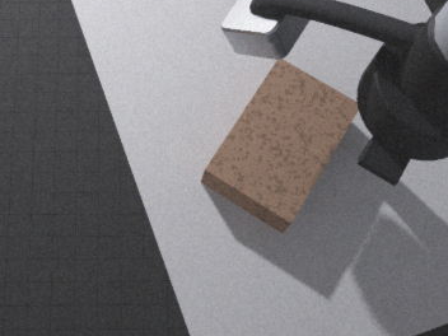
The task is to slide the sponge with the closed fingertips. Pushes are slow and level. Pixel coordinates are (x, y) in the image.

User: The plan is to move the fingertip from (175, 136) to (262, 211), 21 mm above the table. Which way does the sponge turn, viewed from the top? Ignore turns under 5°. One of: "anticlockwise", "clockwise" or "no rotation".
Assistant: anticlockwise
